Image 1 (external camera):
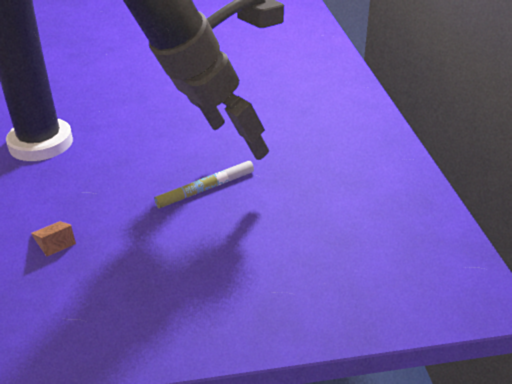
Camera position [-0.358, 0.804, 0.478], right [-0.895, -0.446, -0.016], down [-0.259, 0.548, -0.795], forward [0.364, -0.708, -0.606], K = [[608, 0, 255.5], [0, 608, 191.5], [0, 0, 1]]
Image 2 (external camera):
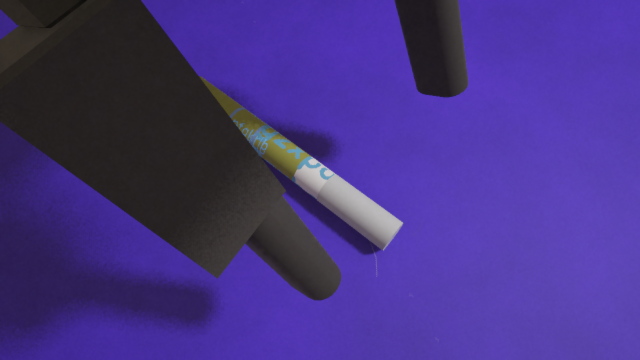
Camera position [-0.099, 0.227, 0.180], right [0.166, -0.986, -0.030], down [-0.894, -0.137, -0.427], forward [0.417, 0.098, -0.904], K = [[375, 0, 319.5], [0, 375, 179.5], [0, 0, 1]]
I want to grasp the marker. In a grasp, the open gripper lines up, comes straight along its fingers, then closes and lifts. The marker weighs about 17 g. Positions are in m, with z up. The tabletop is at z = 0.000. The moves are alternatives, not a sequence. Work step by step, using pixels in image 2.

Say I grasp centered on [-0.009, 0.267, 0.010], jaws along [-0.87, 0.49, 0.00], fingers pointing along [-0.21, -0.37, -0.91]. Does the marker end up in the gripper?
Open fingertips: [229, 208] and [330, 103]
Their height above the table: 0.010 m
Way in: clear.
The fingers overlap it by 0.012 m from their tips.
Width at the pads: 0.015 m
Once gripped, the pads press on it about 5° from head-on.
Weight: about 17 g
Center of mass: [283, 155]
The pads can hold that.
Answer: Yes

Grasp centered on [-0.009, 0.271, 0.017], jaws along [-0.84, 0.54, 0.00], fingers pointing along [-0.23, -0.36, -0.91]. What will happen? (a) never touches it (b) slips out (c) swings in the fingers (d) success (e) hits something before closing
Open fingertips: [215, 200] and [327, 97]
Their height above the table: 0.017 m
Way in: clear.
The fingers overlap it by 0.004 m from their tips.
They meet a corner or a slope.
That's too steep for friction to hold.
Answer: b
